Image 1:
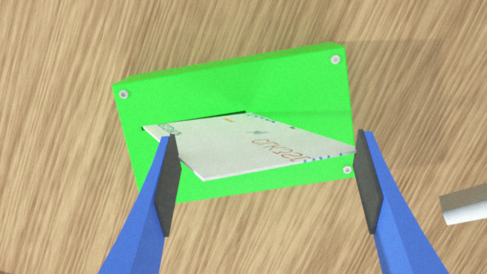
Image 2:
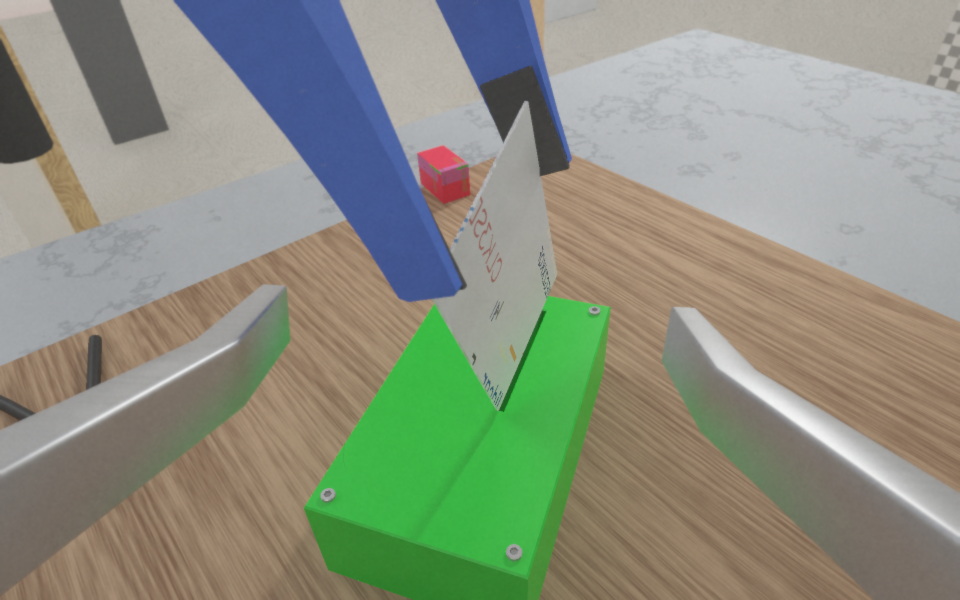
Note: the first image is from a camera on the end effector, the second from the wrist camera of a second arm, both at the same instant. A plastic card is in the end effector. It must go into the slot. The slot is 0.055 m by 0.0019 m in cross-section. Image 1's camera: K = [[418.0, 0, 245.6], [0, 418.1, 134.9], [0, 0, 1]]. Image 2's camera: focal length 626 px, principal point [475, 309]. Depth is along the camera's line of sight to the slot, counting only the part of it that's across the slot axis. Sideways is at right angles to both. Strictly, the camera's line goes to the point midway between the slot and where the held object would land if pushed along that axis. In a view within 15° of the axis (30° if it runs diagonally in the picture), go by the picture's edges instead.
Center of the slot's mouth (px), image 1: [193, 120]
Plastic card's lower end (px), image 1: [199, 119]
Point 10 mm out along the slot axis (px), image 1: [190, 125]
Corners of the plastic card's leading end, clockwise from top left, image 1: [146, 125], [248, 112], [248, 114], [146, 127]
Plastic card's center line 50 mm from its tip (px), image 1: [241, 140]
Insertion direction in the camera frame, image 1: [0.02, -0.27, 0.96]
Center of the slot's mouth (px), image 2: [524, 355]
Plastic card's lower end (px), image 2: [528, 339]
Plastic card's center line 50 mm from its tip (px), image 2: [505, 268]
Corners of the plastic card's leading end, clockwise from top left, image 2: [553, 276], [556, 277], [500, 407], [497, 406]
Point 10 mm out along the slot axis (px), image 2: [524, 335]
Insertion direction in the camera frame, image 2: [0.05, 0.77, 0.64]
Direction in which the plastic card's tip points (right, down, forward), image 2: [0.20, 0.43, 0.88]
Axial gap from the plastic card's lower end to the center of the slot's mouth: 14.1 mm
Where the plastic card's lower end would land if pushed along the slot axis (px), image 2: [527, 368]
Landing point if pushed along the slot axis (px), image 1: [203, 113]
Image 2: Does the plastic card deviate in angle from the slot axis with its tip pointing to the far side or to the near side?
Far side
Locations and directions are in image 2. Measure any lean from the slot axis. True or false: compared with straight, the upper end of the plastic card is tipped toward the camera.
True
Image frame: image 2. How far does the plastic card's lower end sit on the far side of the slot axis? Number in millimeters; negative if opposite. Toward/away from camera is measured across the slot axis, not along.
-6.4
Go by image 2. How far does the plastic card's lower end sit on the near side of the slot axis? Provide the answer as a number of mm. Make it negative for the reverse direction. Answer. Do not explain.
6.4
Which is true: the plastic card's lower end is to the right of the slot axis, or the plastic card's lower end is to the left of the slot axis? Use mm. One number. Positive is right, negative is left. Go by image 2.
1.3
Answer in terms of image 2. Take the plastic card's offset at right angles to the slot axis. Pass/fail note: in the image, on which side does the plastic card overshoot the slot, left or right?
Right
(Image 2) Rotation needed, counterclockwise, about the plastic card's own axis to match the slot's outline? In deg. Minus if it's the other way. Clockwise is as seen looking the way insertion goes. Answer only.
7.4
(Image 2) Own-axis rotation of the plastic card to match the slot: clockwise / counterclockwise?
Counterclockwise
